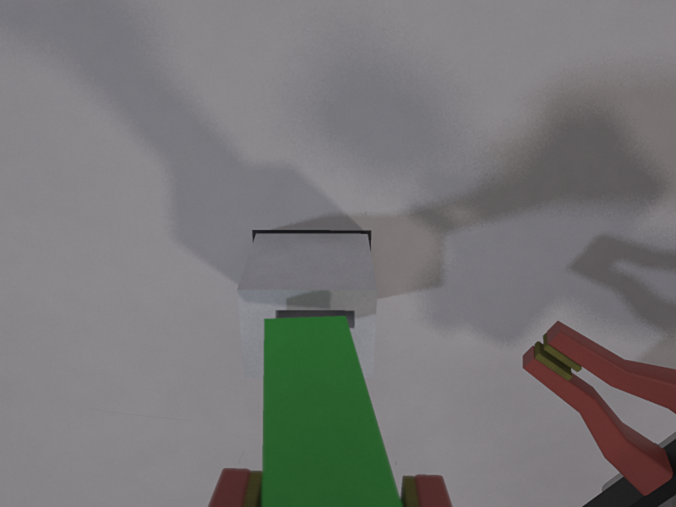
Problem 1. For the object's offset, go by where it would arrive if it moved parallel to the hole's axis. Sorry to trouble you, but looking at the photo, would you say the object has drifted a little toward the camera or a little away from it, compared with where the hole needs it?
toward
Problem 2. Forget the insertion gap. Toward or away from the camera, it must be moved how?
Away from the camera
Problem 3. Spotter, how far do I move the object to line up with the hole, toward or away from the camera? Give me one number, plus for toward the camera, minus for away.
-3 mm
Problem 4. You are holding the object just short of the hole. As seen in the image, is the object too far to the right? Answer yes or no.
No
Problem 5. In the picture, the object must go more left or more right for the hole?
More right
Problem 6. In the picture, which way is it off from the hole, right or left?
left
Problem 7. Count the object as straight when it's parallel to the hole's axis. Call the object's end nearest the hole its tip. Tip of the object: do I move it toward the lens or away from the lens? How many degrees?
Toward the lens, 4°
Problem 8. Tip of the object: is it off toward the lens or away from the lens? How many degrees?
Away from the lens, 4°
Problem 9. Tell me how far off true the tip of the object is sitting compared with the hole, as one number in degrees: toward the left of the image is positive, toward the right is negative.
6°
